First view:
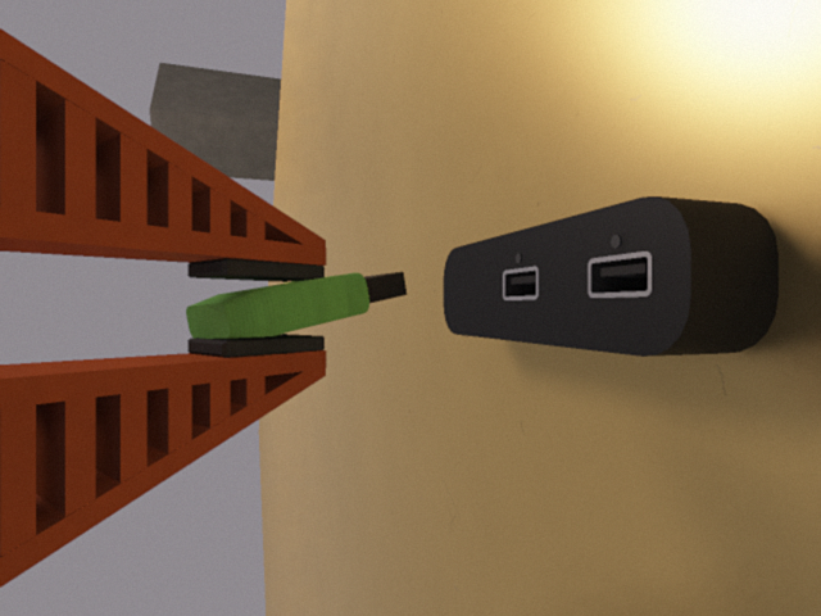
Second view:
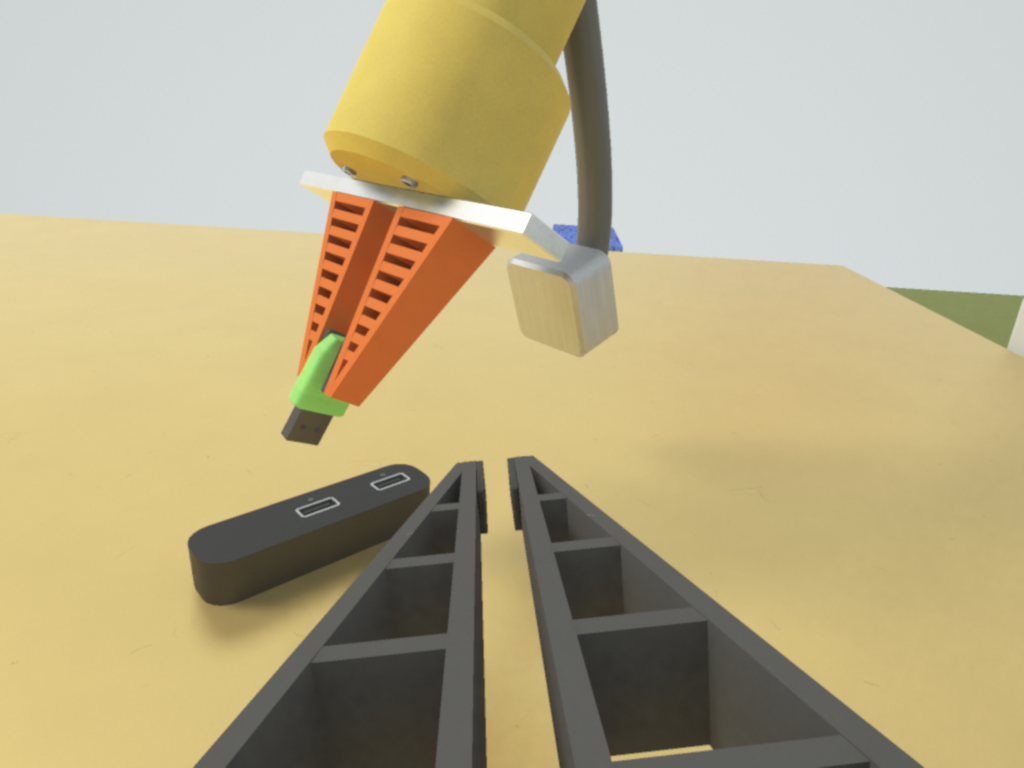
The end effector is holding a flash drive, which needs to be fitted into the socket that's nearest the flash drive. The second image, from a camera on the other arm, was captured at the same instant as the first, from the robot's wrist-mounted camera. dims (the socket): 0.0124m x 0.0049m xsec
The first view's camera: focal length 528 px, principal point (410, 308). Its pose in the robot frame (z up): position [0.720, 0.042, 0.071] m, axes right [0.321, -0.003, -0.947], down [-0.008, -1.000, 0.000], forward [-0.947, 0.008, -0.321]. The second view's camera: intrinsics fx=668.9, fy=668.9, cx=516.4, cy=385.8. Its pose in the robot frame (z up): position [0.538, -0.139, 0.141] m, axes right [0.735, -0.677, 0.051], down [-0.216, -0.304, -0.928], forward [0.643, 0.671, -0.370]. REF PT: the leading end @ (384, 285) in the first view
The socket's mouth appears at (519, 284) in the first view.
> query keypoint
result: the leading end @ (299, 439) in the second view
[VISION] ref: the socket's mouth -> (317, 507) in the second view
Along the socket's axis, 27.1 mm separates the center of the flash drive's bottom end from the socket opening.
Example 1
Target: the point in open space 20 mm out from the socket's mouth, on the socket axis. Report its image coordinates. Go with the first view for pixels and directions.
(427, 282)
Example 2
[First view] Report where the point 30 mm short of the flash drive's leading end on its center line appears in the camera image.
(245, 313)
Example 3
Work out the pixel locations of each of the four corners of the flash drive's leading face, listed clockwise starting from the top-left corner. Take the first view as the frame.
(363, 276), (404, 271), (408, 294), (366, 298)
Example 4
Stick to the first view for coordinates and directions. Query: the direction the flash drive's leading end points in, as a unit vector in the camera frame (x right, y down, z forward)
[0.69, -0.18, 0.70]
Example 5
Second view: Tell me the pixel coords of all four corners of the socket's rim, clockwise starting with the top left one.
(297, 510), (331, 498), (338, 504), (304, 516)
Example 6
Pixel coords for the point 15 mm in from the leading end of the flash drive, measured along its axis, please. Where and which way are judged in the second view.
(320, 399)
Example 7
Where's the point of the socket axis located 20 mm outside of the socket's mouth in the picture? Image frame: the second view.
(314, 454)
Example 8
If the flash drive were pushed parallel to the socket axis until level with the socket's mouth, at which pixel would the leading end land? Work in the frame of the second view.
(304, 512)
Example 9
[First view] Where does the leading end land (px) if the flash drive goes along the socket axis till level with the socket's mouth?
(507, 287)
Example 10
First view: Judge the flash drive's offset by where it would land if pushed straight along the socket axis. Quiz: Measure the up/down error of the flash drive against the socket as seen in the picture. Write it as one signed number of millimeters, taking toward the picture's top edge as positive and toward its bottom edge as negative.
-0.6 mm
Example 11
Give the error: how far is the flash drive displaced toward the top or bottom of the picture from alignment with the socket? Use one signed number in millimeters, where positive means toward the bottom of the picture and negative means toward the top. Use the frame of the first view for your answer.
+0.6 mm
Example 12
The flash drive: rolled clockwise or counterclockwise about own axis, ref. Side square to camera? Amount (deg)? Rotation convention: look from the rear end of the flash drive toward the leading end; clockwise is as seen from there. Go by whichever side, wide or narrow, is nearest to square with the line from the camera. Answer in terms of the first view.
Clockwise, 4°
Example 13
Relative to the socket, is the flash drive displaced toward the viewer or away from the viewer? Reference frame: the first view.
Away from the viewer
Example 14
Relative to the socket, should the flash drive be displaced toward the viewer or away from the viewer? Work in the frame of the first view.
Toward the viewer
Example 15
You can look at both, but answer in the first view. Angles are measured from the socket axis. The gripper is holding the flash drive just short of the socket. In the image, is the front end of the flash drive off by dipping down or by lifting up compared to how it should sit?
up
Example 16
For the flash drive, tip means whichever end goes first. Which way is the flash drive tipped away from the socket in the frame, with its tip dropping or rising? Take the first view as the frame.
rising
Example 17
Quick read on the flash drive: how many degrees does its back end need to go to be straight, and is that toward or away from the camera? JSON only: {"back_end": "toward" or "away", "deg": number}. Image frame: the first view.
{"back_end": "away", "deg": 27}
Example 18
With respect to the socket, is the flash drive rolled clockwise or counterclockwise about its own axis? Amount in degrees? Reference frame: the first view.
0°
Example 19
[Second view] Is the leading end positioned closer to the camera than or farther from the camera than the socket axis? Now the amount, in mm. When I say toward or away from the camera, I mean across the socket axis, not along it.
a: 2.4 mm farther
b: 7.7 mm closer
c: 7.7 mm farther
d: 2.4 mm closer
d
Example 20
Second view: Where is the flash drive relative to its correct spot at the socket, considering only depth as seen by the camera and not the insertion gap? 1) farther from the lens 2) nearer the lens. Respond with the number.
2
